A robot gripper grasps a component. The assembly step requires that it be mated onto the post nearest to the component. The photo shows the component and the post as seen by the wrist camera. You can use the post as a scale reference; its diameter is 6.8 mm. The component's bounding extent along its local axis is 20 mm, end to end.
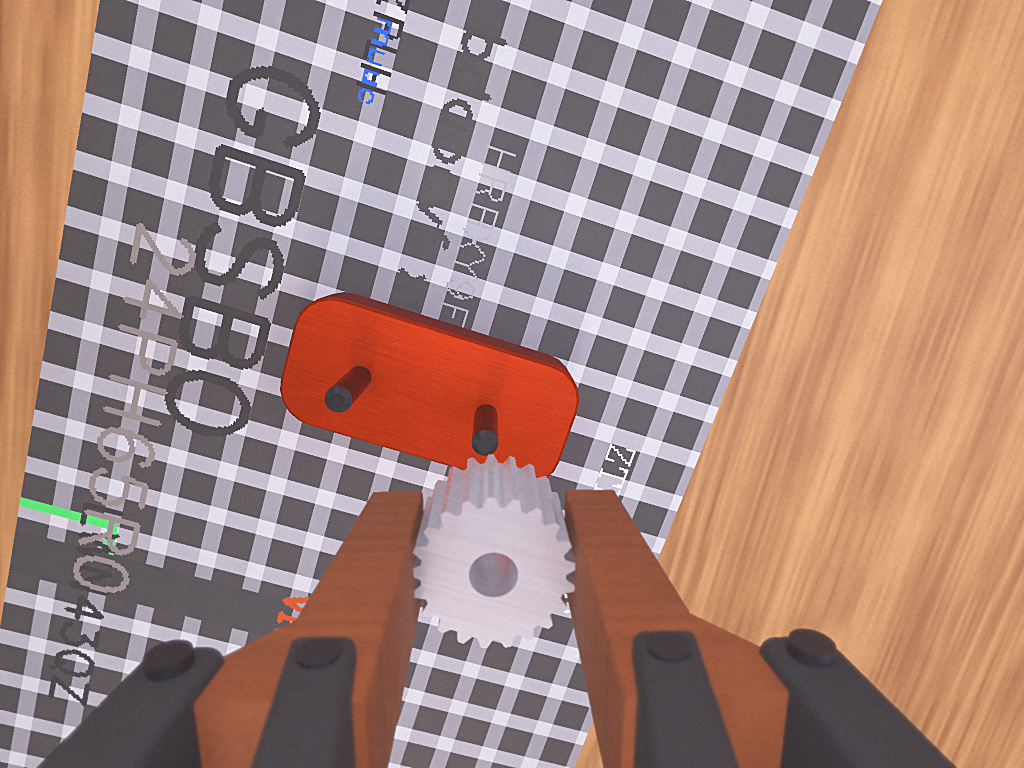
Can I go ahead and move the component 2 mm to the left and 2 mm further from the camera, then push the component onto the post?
No. That move goes the wrong way. Shift the component 2 mm to the left and 2 mm nearer to the camera. Then guide it straight on.
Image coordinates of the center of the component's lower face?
(493, 520)
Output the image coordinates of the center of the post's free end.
(484, 444)
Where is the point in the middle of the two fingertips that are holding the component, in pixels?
(494, 536)
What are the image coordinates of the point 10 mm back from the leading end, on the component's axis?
(493, 545)
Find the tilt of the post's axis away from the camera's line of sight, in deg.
19°
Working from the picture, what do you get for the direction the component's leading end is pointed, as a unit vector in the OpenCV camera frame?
[-0.03, -0.22, 0.97]
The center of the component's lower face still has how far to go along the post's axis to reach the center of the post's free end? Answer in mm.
38 mm
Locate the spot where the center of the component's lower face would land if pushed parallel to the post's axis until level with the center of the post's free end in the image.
(493, 454)
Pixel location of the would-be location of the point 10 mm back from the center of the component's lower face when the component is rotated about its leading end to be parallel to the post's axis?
(493, 545)
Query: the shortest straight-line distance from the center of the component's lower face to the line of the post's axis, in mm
3 mm
